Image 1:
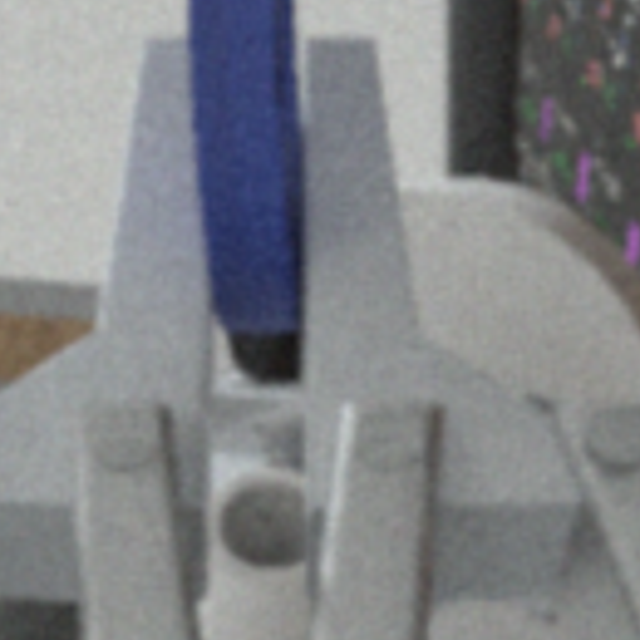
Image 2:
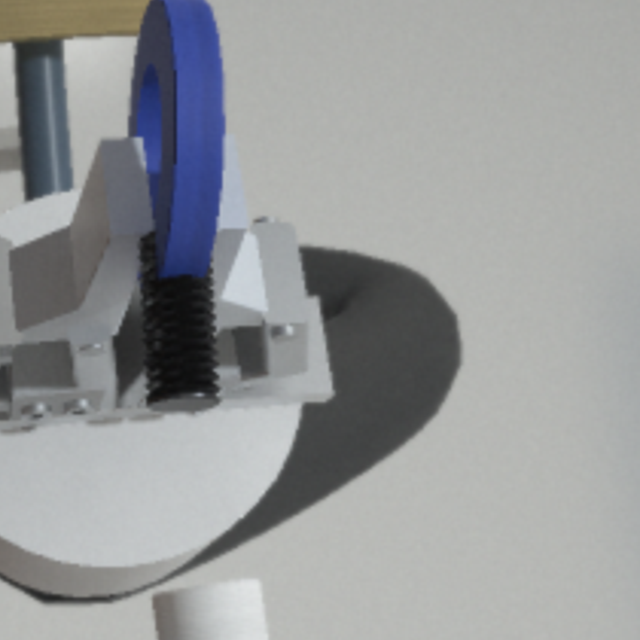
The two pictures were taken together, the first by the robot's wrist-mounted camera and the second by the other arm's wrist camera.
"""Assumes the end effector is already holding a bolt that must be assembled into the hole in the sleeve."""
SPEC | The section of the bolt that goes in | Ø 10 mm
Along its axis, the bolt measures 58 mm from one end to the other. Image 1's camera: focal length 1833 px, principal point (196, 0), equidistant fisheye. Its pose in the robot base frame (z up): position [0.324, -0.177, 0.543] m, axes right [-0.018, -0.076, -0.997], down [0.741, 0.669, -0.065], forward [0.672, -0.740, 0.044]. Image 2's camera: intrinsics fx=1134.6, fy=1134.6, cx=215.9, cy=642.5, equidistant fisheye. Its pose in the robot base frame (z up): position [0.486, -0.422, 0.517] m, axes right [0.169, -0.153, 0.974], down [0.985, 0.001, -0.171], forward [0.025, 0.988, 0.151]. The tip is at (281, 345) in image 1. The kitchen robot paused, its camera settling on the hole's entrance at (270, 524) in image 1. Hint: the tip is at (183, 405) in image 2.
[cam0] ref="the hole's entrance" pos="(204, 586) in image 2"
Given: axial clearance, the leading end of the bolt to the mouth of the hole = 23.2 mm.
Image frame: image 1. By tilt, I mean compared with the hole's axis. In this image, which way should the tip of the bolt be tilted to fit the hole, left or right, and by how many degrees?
Left, 5 degrees

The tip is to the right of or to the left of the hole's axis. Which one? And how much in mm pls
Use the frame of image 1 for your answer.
Right, 0.1 mm

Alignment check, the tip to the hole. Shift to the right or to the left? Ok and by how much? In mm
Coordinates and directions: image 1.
Left, 0.1 mm

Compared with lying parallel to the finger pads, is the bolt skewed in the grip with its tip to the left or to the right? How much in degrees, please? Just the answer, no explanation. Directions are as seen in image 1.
Right, 4°

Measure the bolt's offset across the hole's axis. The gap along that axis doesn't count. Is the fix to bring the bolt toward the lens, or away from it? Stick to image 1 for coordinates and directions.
Toward the lens, 5.3 mm.

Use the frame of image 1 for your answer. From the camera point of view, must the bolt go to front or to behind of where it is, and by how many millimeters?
To front, 5.3 mm
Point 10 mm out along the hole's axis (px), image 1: (273, 471)
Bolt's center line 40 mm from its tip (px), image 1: (248, 29)
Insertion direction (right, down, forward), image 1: [0.00, 0.74, 0.67]
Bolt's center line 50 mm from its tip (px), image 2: (165, 62)
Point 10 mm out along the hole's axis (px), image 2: (193, 511)
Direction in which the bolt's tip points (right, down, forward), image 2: [0.06, 1.00, 0.00]
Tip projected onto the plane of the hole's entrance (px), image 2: (210, 584)
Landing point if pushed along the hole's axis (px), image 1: (274, 481)

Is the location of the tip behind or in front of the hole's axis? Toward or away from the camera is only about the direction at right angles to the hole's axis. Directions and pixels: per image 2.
In front

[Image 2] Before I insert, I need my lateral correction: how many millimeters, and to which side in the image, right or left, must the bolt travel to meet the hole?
0.7 mm, left

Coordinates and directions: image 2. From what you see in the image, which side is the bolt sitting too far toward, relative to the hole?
The right
